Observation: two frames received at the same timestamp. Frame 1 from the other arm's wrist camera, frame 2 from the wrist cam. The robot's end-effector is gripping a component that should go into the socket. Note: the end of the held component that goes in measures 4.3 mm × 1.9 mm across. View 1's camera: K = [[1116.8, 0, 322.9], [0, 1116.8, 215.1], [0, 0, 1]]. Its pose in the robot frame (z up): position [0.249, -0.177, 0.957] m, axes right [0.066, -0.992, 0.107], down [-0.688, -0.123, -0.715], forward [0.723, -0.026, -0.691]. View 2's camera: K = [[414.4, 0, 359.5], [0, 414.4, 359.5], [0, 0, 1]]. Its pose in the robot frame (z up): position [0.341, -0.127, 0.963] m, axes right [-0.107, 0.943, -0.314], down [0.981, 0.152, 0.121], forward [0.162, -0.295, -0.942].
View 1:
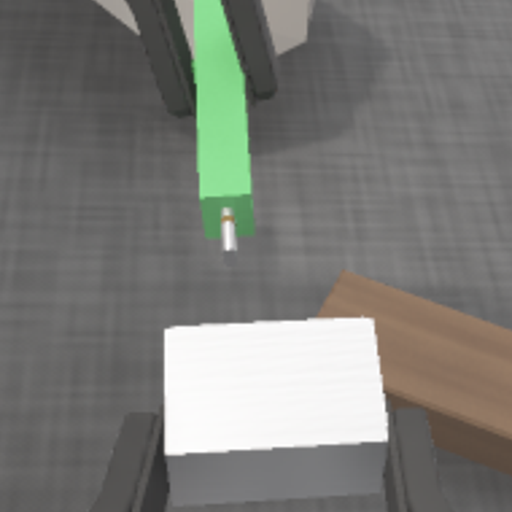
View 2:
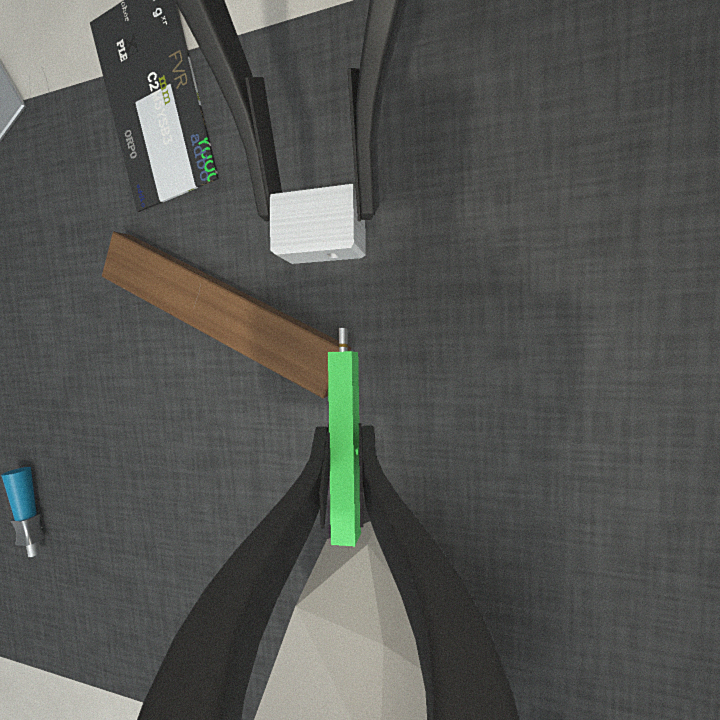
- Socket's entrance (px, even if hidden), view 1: (237, 350)
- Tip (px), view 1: (230, 258)
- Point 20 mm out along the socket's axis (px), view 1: (230, 214)
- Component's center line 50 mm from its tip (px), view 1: (217, 5)
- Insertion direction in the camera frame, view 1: [0.09, 0.78, -0.61]
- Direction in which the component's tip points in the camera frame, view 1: [0.09, 0.78, -0.61]
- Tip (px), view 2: (343, 328)
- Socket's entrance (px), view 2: (332, 255)
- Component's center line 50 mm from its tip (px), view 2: (345, 499)
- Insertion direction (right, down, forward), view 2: [-0.02, -1.00, 0.01]
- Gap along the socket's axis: 19.3 mm
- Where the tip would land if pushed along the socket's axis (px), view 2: (342, 262)
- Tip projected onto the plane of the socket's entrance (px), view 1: (236, 386)

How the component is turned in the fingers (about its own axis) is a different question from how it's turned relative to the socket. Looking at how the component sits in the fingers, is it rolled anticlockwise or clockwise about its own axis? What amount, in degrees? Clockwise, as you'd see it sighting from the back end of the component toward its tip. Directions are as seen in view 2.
Can't tell exactly from this view: somewhere between 2 degrees anticlockwise and 32 degrees anticlockwise. I'd look again from closer, or from another side.

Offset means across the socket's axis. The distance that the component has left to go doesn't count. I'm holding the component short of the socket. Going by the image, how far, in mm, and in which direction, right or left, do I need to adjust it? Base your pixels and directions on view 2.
2.7 mm, left

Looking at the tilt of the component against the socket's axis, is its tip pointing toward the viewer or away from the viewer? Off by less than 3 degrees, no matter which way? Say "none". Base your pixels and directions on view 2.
none

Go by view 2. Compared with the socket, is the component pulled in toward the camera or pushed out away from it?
Pushed out

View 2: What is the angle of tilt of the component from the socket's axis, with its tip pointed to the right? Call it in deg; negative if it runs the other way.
0

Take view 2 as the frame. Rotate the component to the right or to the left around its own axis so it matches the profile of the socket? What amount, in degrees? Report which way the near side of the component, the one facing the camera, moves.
Can't tell exactly from this view: probably between 18 degrees left and 12 degrees right. I'd look again from closer, or from another side.
